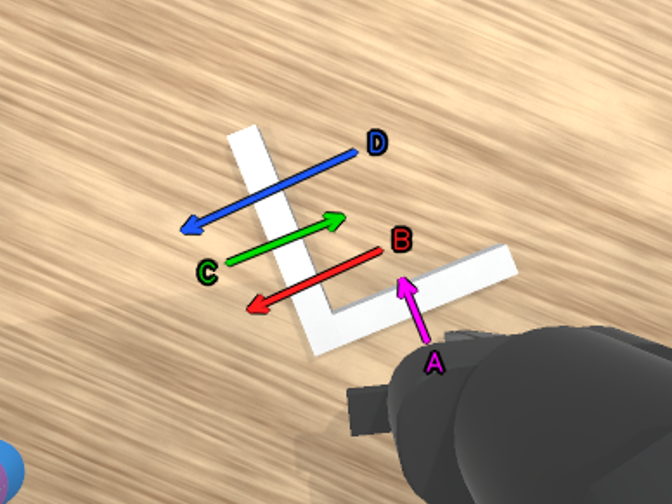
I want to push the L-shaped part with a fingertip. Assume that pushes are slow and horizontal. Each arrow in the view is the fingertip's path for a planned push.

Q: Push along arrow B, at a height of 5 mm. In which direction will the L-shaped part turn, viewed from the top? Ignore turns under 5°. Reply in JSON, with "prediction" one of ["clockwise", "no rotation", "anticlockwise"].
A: {"prediction": "no rotation"}
